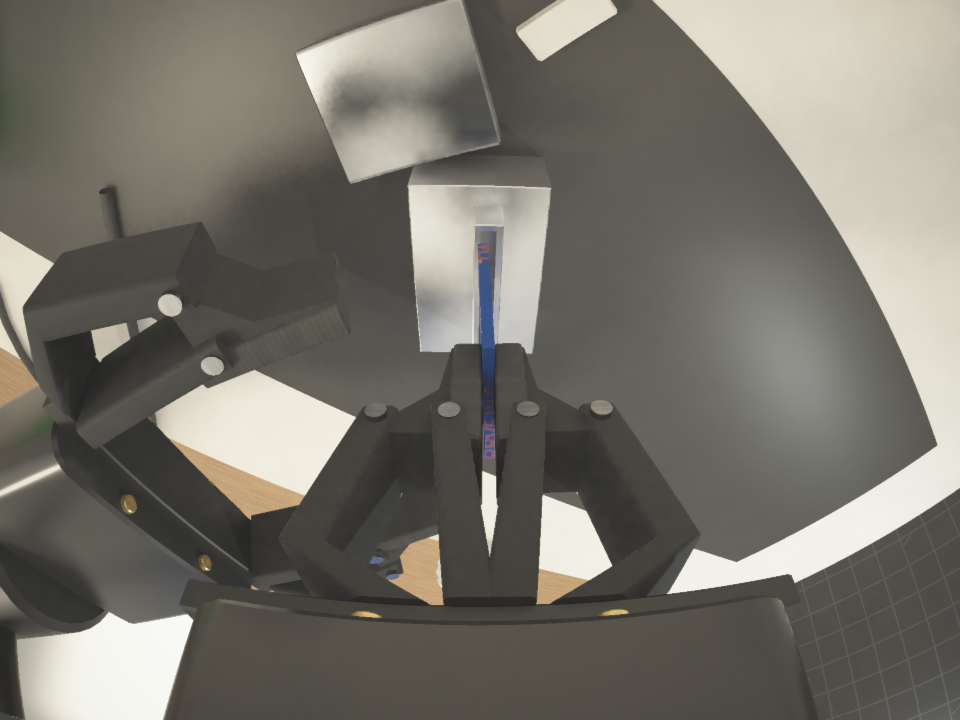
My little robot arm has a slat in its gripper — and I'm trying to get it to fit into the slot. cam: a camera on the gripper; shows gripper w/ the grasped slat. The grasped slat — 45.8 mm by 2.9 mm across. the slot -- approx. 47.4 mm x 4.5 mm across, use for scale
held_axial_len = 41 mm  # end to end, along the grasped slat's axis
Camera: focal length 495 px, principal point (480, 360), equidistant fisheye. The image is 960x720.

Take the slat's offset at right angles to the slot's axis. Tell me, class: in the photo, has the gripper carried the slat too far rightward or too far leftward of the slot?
It has carried it too far leftward.

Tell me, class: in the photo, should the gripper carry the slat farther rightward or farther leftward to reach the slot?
It should carry it farther rightward.

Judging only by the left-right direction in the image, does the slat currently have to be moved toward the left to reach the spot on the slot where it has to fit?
No

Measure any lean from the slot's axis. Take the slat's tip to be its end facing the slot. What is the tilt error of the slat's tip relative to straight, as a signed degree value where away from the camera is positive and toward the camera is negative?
-2°

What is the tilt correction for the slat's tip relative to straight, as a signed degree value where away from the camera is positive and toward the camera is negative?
+2°

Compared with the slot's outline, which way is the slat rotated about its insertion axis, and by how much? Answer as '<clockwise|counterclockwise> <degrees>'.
counterclockwise 2

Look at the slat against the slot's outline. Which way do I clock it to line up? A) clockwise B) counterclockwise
A

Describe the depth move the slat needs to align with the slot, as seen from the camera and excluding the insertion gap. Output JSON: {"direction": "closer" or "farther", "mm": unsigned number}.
{"direction": "closer", "mm": 1.8}

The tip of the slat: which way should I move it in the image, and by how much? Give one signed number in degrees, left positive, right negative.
-2°
